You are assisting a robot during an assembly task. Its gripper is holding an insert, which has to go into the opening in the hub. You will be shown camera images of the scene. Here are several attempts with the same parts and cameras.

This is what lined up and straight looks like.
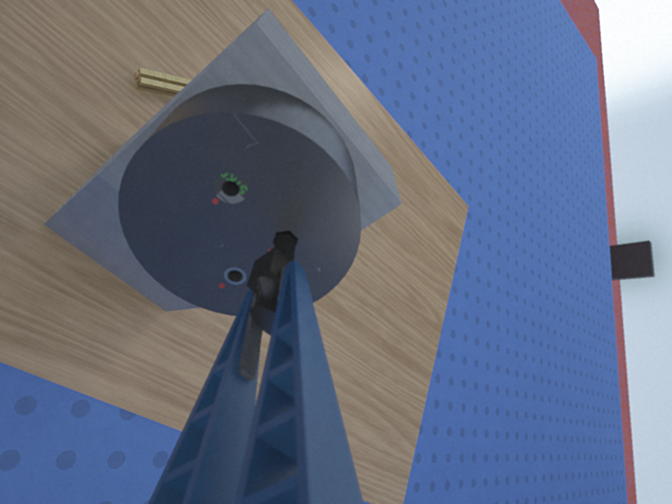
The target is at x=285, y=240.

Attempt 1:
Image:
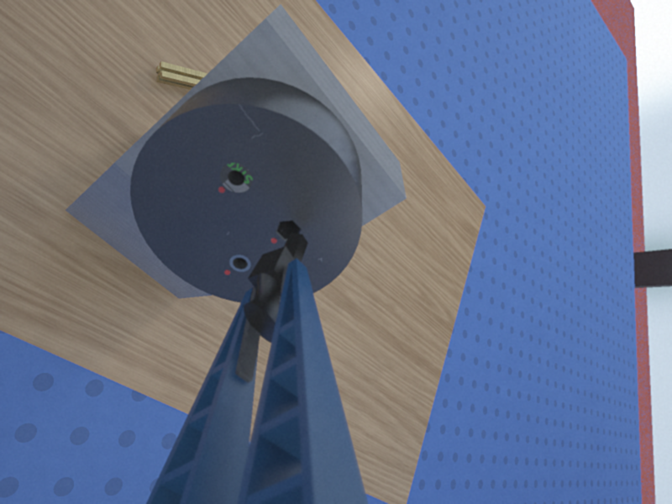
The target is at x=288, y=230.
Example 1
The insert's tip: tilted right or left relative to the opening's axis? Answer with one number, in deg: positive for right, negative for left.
6.7

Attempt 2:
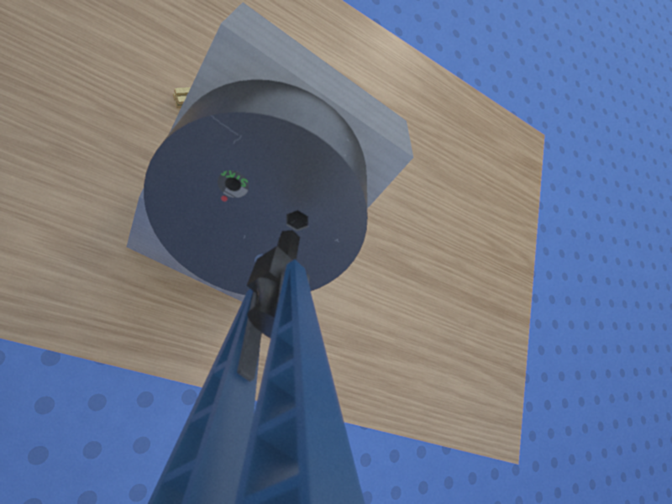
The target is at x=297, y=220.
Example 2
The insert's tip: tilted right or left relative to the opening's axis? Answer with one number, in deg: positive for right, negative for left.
0.1

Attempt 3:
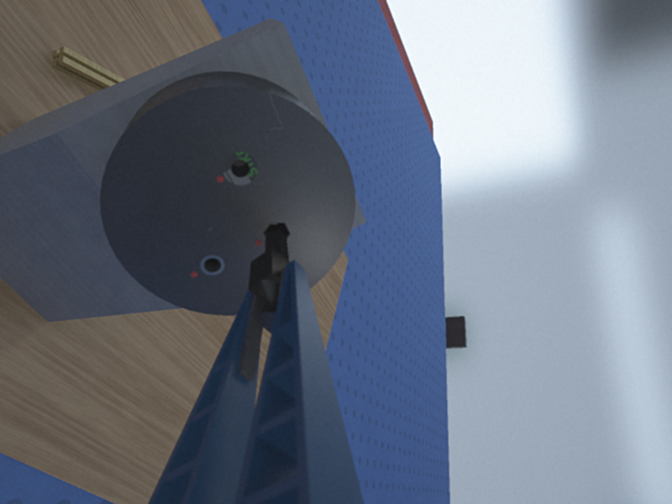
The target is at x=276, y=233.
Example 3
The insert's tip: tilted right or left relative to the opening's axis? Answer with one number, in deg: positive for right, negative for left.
7.6

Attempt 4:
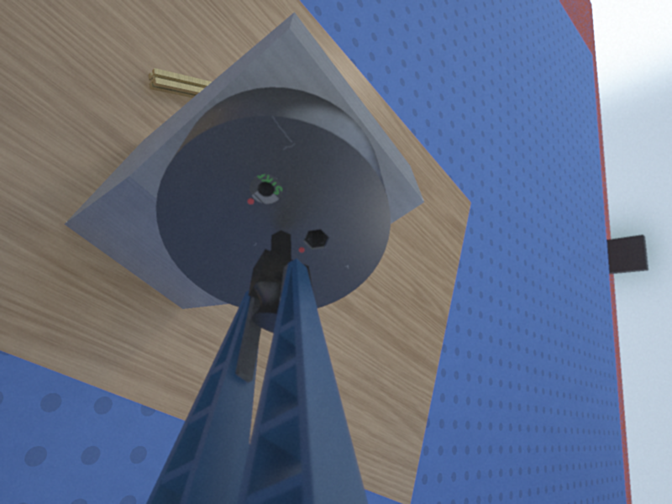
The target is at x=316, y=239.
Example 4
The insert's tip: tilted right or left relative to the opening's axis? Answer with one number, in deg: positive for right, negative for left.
-3.7

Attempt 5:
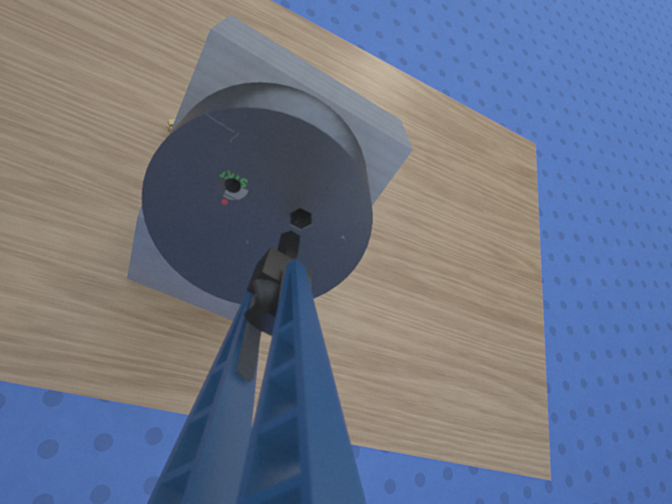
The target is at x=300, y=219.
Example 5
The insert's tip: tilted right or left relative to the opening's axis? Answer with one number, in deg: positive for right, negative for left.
2.6

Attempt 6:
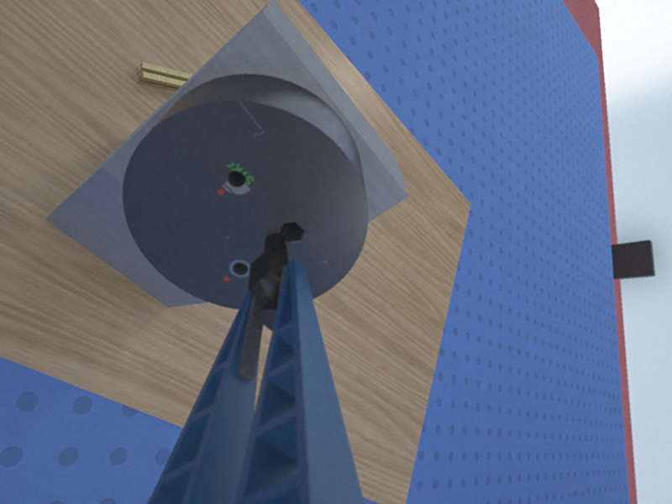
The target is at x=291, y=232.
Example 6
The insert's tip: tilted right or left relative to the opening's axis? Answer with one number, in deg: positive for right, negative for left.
-8.9

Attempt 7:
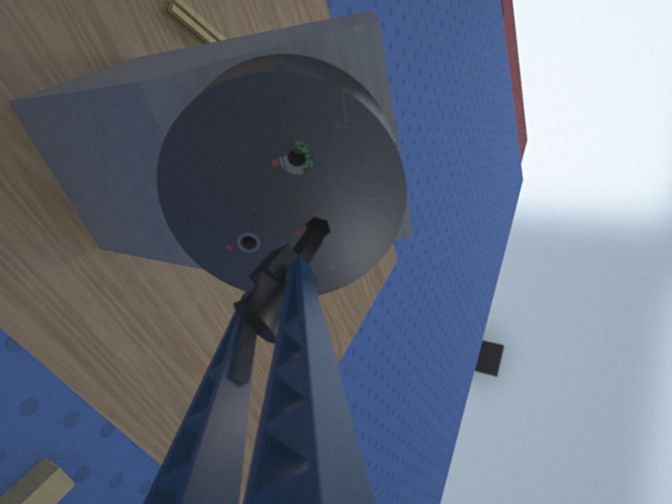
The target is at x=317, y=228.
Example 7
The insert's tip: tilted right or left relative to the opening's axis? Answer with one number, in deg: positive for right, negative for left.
21.2
